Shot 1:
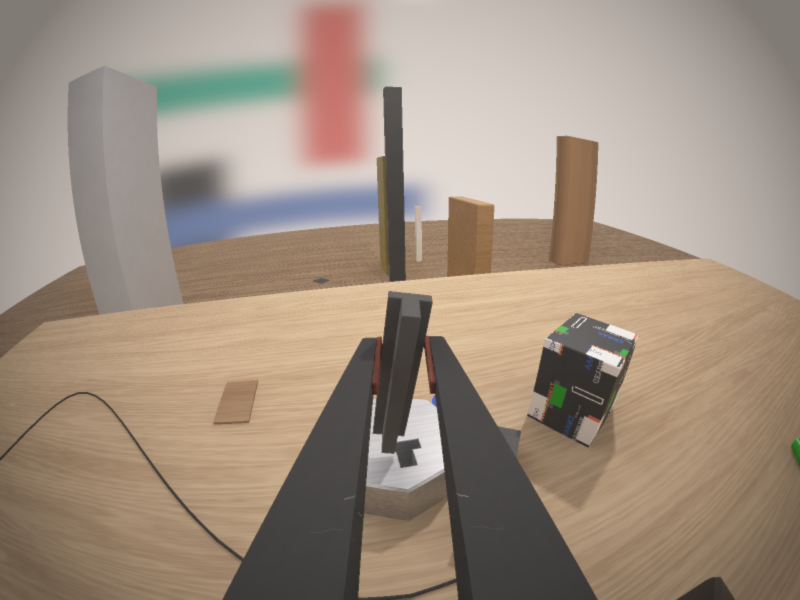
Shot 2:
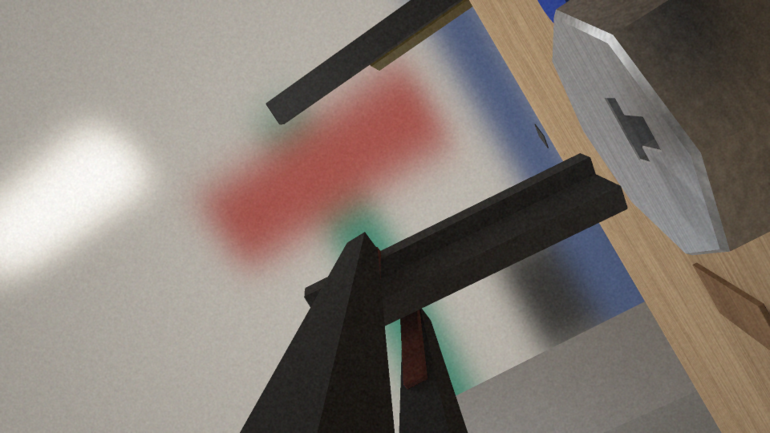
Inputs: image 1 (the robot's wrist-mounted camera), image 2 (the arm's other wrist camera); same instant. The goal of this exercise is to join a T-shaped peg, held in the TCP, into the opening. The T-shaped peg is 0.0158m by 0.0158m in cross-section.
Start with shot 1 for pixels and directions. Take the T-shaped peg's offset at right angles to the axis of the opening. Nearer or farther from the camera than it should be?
nearer
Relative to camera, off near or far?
Near
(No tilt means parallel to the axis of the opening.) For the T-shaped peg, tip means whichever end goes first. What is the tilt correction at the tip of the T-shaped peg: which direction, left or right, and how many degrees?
Right, 8°
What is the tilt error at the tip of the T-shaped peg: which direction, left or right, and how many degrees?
Left, 8°
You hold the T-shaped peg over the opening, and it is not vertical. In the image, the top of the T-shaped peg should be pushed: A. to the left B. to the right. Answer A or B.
A
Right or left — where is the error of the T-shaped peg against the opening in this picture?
Left
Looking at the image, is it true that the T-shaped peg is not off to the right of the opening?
Yes
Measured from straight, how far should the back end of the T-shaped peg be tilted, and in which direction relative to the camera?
8°, away from the camera
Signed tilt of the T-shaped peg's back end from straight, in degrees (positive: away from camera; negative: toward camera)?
-8°
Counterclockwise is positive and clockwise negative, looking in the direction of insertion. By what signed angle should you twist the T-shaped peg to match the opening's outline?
+11°
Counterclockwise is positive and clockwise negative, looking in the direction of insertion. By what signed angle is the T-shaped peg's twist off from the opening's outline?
-11°
